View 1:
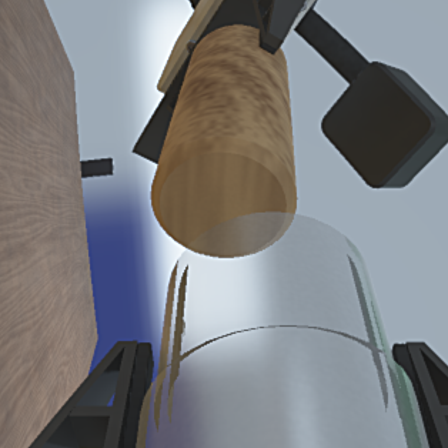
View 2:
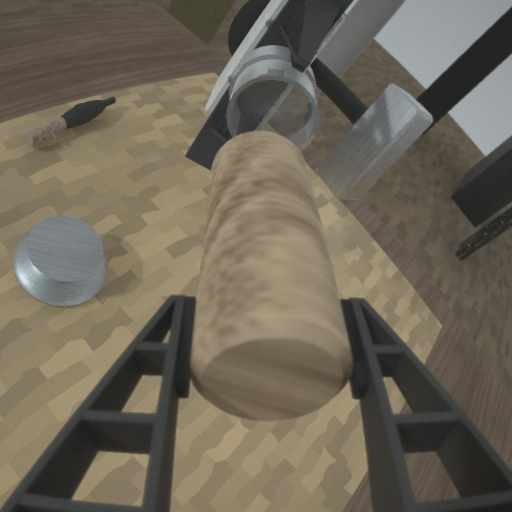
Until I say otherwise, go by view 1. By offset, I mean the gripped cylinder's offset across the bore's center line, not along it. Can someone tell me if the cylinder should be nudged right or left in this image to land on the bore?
It should be nudged right.
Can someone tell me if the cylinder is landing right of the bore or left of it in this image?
It's landing left of it.
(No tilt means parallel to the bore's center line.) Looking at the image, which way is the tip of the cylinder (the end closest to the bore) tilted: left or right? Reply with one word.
left
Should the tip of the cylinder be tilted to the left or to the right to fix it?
The tip should be tilted to the right.
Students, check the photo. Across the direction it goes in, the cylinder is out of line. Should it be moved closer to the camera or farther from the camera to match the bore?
Farther
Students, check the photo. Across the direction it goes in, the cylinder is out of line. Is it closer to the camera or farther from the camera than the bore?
Closer
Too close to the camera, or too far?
Too close.
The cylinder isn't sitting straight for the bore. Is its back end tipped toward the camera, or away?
Toward
